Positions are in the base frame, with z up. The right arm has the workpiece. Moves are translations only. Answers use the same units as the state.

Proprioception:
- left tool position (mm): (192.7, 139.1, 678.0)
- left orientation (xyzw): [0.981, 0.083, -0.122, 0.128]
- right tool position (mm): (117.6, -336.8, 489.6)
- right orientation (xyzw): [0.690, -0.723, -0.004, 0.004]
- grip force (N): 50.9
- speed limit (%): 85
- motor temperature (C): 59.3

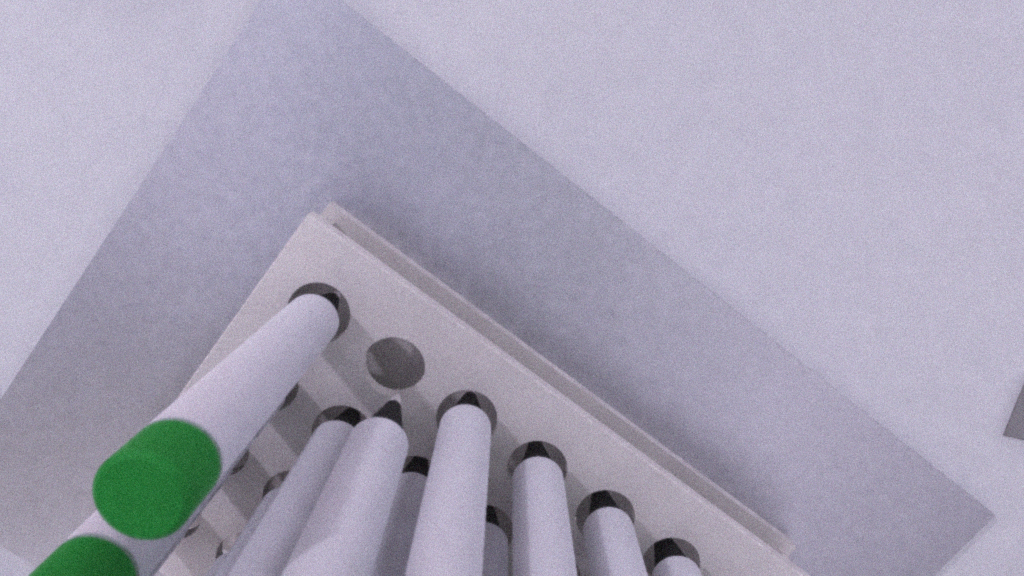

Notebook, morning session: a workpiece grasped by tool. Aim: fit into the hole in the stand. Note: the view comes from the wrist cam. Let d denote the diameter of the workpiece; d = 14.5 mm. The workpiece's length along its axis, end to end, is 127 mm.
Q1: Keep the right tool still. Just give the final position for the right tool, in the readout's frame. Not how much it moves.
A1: (117.6, -336.8, 489.6)
